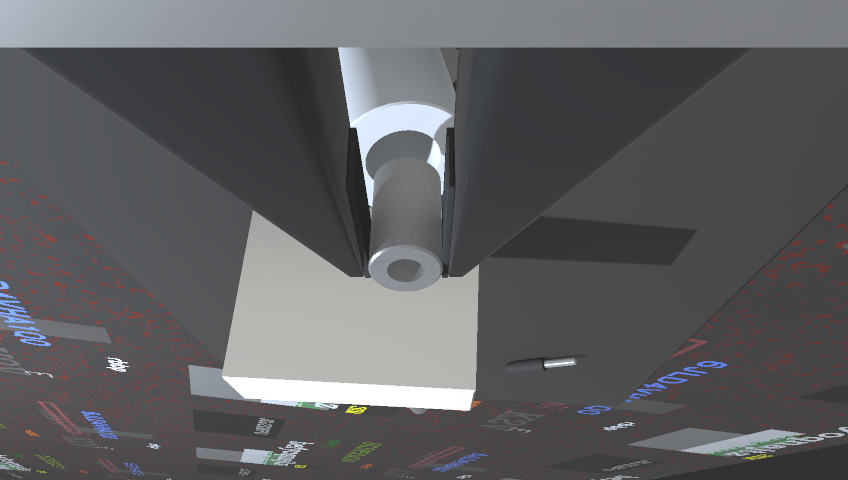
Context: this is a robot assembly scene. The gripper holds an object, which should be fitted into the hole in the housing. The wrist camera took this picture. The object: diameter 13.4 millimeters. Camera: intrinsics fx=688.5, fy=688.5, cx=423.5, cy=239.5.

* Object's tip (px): x=407, y=182
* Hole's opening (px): x=403, y=160
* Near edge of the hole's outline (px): x=396, y=131
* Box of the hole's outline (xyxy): [365, 130, 440, 187]
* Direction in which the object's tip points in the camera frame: [0.00, -0.76, 0.65]
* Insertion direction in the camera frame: [-0.18, -0.74, 0.65]
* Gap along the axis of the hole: 7.8 mm
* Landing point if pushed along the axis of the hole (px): x=401, y=156

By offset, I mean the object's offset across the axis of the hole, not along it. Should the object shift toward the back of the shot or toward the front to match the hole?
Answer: Toward the back

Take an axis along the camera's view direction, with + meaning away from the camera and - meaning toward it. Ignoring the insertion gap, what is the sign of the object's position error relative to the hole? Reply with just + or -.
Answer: -

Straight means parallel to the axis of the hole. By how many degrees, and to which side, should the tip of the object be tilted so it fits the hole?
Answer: 10° to the left

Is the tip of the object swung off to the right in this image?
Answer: Yes.
